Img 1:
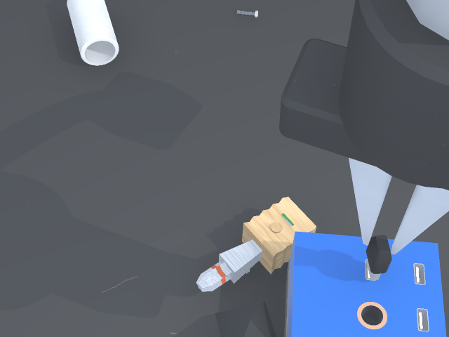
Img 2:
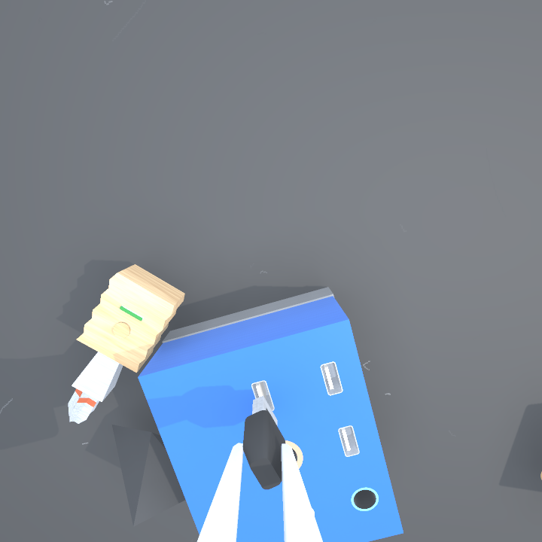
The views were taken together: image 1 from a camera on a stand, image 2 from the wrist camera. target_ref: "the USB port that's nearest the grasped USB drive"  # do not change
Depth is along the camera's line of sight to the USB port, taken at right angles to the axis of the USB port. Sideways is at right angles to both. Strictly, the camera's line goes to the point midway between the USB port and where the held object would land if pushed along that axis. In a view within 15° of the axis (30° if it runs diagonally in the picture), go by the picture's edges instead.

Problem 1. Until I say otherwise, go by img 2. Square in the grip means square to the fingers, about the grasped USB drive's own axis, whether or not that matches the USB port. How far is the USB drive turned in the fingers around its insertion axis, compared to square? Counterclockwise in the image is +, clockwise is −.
28°
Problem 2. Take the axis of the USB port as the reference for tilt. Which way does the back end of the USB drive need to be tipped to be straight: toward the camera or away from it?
The back end needs to be tipped toward the camera.
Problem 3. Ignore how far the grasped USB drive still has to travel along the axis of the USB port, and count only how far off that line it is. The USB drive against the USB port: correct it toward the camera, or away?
toward the camera
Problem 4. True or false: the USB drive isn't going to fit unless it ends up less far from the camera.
True
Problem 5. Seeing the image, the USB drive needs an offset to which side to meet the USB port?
The left
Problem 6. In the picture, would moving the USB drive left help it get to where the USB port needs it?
Yes
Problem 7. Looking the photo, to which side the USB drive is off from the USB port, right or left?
Right
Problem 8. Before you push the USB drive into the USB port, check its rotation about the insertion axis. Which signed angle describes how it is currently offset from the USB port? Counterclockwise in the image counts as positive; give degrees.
+11°
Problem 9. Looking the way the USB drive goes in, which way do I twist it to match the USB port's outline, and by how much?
Clockwise, 11°
